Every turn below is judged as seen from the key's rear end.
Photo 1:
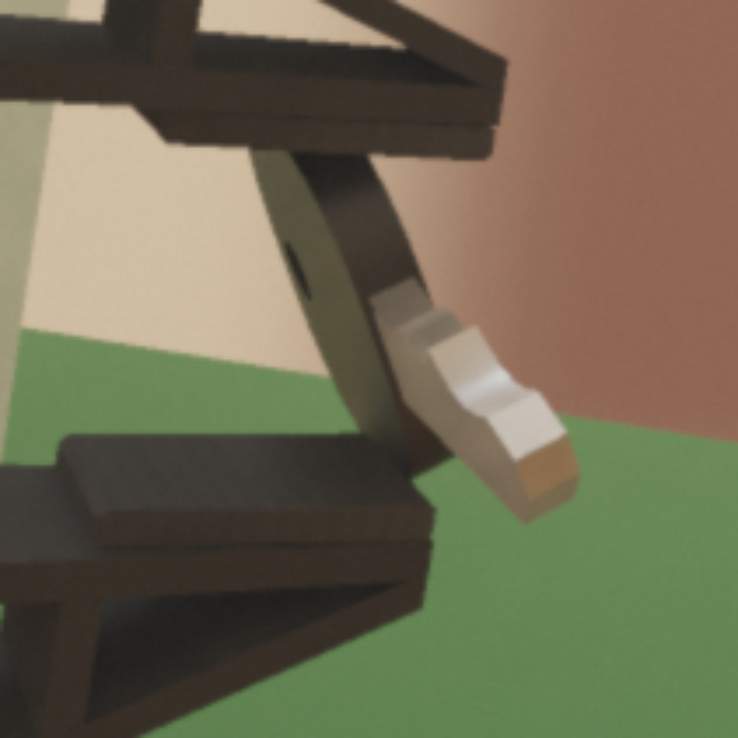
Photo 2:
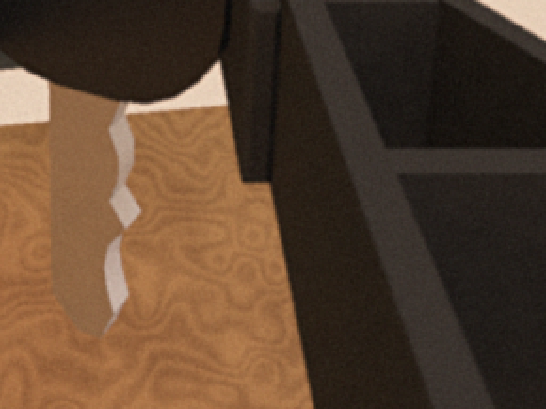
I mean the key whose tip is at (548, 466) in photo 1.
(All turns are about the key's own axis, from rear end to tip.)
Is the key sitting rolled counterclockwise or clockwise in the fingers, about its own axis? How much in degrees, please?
clockwise, 27.9°
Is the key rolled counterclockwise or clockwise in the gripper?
clockwise
